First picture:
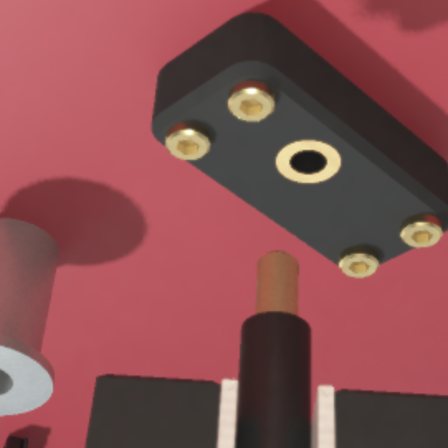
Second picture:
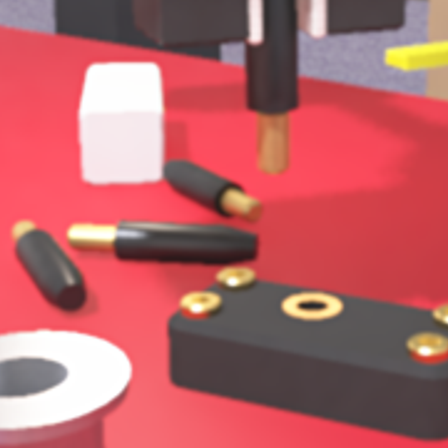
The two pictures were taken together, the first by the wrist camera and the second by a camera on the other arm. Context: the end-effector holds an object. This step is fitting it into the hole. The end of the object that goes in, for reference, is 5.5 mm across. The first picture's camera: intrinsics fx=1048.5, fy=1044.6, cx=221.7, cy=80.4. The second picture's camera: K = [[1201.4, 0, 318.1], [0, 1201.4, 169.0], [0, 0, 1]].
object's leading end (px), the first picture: (278, 259)
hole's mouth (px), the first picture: (308, 162)
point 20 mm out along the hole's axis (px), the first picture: (310, 270)
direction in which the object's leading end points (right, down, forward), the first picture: [0.06, -0.70, 0.71]
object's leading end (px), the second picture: (273, 171)
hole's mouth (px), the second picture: (312, 306)
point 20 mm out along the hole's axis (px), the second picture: (313, 193)
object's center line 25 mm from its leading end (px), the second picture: (270, 22)
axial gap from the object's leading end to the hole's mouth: 22.6 mm
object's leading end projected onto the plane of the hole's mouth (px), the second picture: (274, 297)
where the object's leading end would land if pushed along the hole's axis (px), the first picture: (279, 134)
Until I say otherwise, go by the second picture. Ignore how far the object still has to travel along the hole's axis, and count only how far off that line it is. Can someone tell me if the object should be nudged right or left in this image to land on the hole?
It should be nudged right.
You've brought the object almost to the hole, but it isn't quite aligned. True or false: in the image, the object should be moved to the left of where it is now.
False
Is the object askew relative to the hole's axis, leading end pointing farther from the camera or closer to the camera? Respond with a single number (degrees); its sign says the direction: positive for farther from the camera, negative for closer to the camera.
0
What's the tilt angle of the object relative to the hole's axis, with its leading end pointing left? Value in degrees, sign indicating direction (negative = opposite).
-1
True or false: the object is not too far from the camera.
False
